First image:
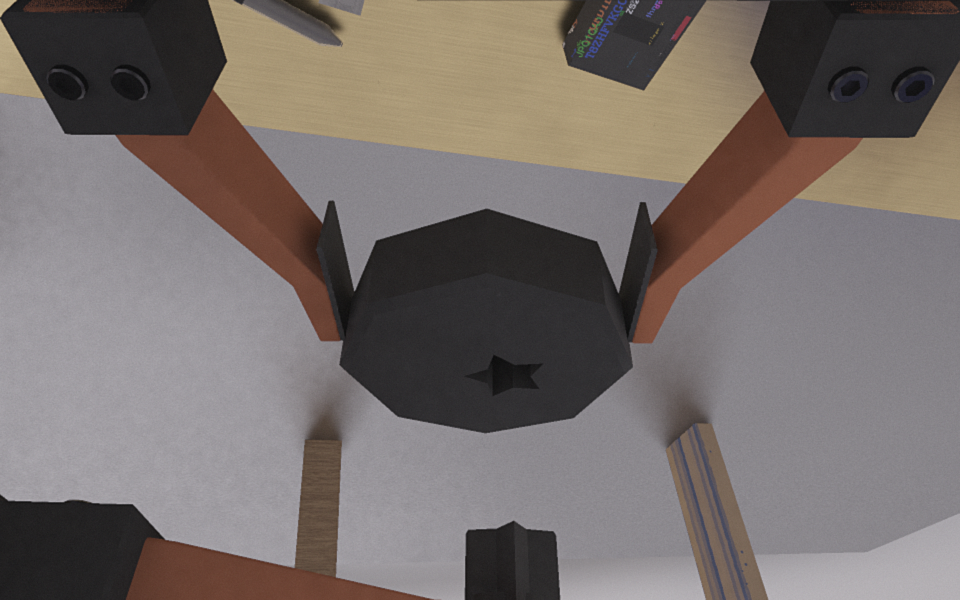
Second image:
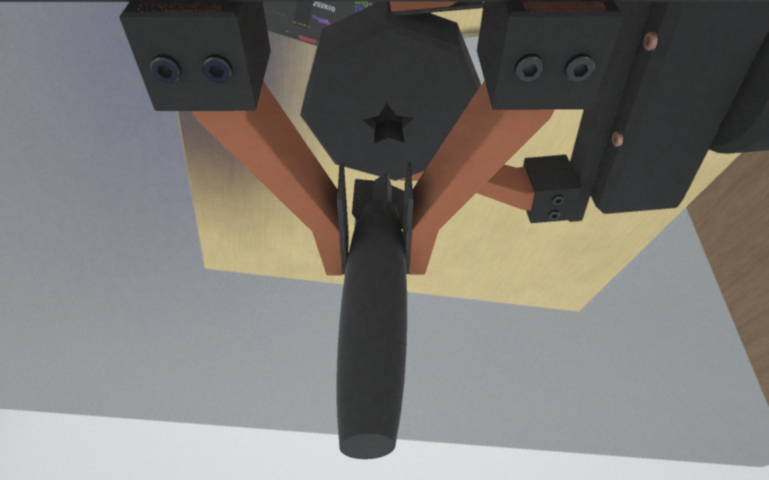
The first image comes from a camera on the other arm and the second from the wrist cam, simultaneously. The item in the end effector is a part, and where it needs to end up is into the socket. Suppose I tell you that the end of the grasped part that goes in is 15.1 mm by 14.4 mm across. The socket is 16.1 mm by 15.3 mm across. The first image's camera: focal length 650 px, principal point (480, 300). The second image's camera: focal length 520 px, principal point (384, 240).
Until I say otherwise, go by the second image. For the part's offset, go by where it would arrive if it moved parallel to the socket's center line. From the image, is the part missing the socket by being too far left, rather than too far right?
Yes

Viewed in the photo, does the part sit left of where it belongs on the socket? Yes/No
Yes

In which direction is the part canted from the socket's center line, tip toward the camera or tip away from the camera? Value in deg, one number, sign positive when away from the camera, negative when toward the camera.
0

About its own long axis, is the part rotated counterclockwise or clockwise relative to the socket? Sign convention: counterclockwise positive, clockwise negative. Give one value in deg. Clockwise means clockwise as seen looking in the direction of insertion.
-21

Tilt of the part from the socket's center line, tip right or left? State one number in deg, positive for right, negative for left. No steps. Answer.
0

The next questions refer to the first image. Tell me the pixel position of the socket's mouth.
(506, 376)

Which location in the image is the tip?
(509, 534)

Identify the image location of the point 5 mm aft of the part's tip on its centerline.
(510, 565)

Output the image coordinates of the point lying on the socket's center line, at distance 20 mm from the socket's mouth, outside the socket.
(508, 475)

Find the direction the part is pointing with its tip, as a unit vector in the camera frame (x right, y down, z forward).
[0.00, -0.80, 0.60]

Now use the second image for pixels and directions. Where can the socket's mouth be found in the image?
(388, 125)

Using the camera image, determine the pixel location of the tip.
(378, 191)

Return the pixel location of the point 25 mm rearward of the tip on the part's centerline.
(375, 261)

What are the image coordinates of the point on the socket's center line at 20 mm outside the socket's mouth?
(387, 167)

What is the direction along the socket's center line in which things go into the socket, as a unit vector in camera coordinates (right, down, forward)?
[0.02, -0.75, 0.67]

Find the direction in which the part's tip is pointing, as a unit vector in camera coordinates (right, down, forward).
[0.02, -0.75, 0.66]

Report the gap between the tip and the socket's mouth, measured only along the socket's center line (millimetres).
30

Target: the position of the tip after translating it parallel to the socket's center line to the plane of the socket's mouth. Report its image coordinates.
(381, 126)

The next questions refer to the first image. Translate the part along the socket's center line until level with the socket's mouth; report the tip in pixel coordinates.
(507, 381)
